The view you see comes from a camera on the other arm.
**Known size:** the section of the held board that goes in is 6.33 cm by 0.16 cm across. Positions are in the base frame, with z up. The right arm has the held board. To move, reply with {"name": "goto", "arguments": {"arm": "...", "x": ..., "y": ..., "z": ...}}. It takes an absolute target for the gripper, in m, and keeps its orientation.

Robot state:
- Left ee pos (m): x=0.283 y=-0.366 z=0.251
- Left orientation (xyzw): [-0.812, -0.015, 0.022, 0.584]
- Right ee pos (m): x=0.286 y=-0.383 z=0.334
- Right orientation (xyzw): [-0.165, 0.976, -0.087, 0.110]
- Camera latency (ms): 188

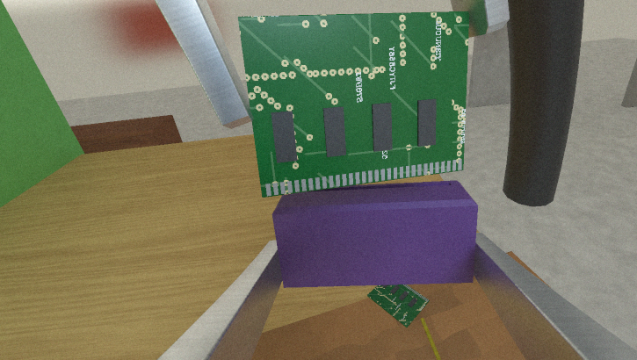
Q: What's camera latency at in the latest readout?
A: 188 ms
